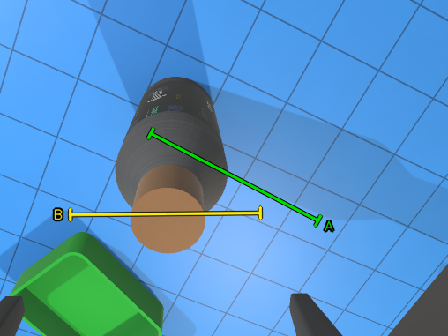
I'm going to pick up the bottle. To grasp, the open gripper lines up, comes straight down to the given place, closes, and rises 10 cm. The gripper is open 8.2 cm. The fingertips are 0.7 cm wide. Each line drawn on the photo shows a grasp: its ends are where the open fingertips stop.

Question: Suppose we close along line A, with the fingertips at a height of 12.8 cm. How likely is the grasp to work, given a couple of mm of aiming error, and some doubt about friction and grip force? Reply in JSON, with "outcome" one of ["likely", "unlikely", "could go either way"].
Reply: {"outcome": "unlikely"}
